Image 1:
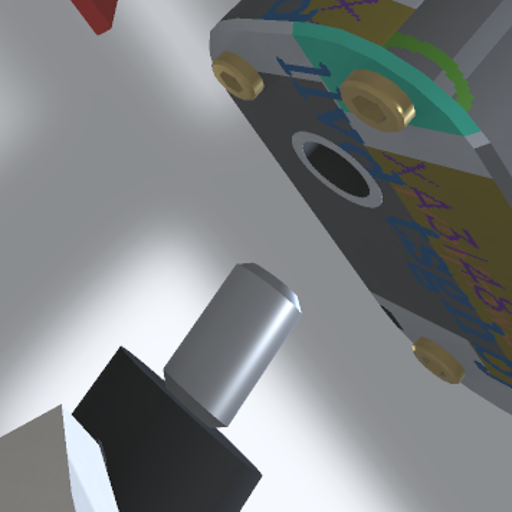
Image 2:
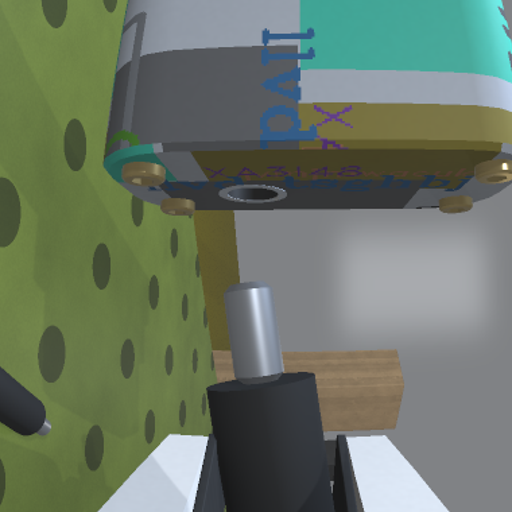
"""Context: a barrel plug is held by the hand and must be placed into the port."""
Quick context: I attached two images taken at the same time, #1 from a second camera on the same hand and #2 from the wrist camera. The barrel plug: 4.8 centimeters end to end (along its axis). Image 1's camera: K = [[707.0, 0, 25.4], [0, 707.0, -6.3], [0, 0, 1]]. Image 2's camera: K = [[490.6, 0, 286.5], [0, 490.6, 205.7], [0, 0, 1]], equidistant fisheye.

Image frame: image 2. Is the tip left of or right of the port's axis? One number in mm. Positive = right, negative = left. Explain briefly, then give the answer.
Tip at (247, 283), port at (252, 194)
Gap along the axis ≈ 11.1 mm
Pushed straight in, it lands at (248, 187)
Its miss has a component of 4.7 px left
Scale that way ≈ 8.42 px/mm
Offset = 4.7 / 8.42 = 0.6 mm
So: -0.6
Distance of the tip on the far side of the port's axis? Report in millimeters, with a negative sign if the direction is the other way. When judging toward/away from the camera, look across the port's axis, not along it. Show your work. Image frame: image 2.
Image 2: tip at (247, 283), port at (252, 194)
Image 1: tip at (274, 280), port at (335, 169)
Let g be the gap along the axis, d the offset away from image 2's camera, and s the offset to the right in image 2
s ≈ -0.6 mm
In image 2 it looks 10.0 mm out along the axis: 0.97 g + 0.26 d = 10.0
In image 1 it looks 1.8 mm across the axis (right is positive): -0.73 d + 0.69 s = 1.8
Solving: g = 11.1 mm, d = -3.0 mm
So: -3.0
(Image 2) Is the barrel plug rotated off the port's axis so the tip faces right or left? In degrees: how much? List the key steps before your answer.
Tip at (247, 283)
20 mm back along its center line: (272, 458)
If it were straight, that would be at (247, 459)
The difference has a component of 25.0 px right
At about 9.02 px/mm, that's 25.0 / 9.02 = 2.8 mm
Its tail end leans asin(2.8 / 20) = 8° that way, so its tip points left
So: Left, 8 degrees
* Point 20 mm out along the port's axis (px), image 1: (173, 353)
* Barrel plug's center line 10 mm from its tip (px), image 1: (196, 394)
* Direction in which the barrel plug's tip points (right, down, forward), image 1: [0.64, -0.74, 0.22]
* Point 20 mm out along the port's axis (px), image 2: (251, 361)
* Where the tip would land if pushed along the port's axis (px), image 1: (363, 176)
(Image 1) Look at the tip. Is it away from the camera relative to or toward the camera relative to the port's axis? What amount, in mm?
Toward, 2.5 mm
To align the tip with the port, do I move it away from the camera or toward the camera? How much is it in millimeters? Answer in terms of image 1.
Away, 2.5 mm
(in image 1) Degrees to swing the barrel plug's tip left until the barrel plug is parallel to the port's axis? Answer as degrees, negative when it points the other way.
-6
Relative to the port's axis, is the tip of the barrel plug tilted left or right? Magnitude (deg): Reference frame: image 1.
Left, 6 degrees
